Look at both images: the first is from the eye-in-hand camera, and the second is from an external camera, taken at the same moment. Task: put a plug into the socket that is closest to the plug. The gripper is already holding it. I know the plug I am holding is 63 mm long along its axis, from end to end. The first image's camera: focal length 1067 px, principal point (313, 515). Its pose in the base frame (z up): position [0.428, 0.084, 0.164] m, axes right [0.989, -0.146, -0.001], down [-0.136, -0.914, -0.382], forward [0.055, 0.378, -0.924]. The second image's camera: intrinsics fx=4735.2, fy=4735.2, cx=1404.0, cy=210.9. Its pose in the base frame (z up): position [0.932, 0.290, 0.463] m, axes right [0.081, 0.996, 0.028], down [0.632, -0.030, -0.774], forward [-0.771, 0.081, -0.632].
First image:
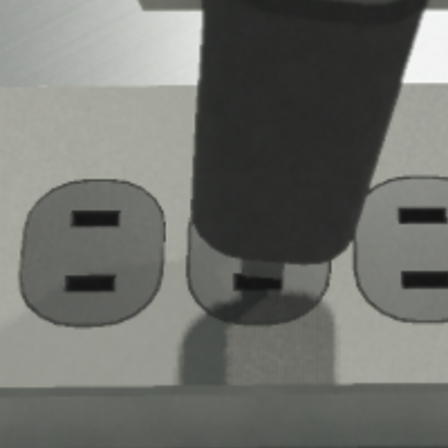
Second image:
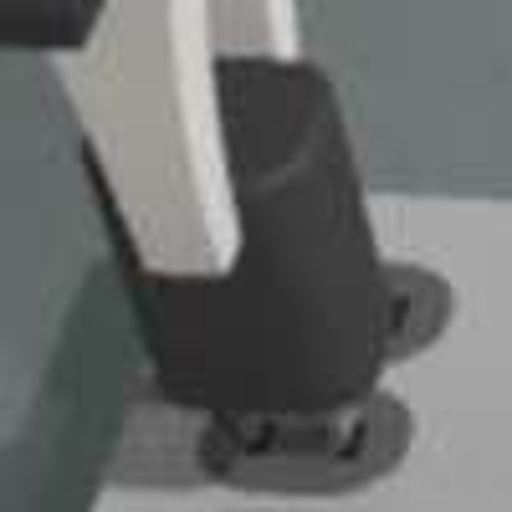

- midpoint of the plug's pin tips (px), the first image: (262, 240)
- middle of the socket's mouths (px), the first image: (258, 249)
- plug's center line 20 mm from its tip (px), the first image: (277, 159)
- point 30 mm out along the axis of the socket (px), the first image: (248, 114)
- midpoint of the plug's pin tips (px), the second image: (301, 429)
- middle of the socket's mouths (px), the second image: (305, 438)
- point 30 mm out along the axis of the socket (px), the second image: (279, 272)
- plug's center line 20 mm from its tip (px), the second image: (272, 334)
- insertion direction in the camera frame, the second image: [-0.03, 0.77, 0.63]
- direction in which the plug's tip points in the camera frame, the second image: [0.02, 0.67, 0.74]
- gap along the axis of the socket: 2.3 mm
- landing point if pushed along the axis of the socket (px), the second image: (303, 442)
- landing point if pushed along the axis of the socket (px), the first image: (263, 249)
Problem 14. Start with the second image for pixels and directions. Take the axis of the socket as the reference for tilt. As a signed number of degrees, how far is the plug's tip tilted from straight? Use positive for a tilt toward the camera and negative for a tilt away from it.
-7°
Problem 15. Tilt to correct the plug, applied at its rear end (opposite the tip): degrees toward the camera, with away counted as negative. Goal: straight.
-7°
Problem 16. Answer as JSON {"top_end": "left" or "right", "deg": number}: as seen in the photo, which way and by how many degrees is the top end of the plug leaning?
{"top_end": "left", "deg": 5}
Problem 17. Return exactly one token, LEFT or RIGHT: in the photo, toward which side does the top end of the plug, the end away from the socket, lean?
LEFT
